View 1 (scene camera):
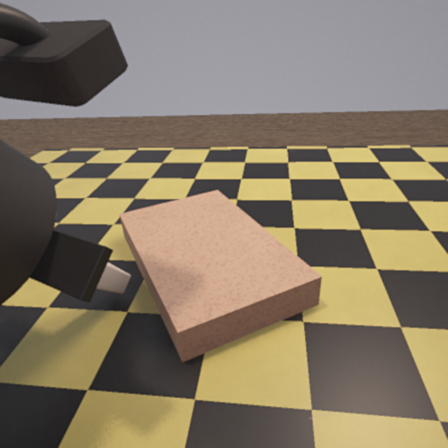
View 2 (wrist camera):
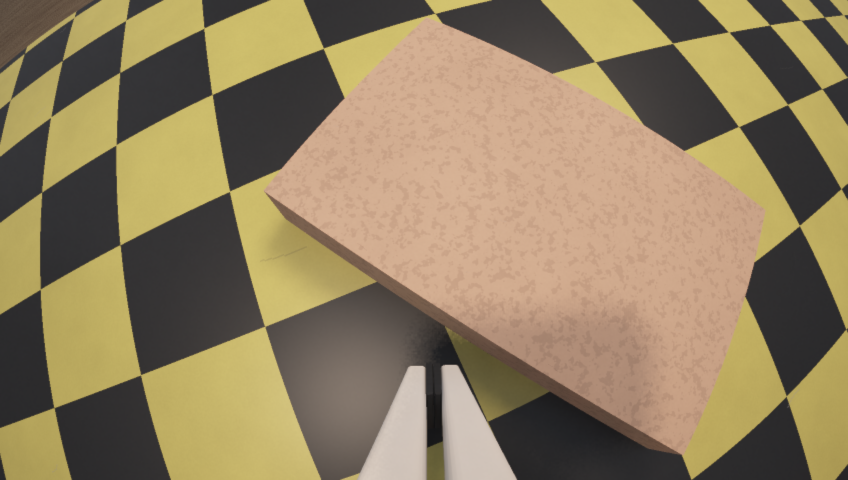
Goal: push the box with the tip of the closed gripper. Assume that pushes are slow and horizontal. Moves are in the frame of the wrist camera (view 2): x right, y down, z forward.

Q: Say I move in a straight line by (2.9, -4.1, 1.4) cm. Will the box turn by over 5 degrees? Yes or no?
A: No
